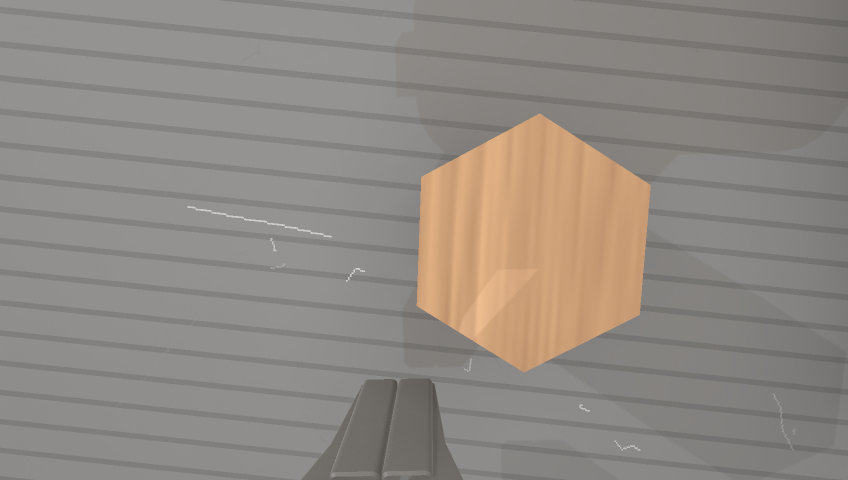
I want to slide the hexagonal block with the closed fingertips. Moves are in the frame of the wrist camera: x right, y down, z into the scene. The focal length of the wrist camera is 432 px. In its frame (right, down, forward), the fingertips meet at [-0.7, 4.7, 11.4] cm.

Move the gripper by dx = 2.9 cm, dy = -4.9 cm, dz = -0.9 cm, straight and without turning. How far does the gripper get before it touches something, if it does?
About 1.9 cm
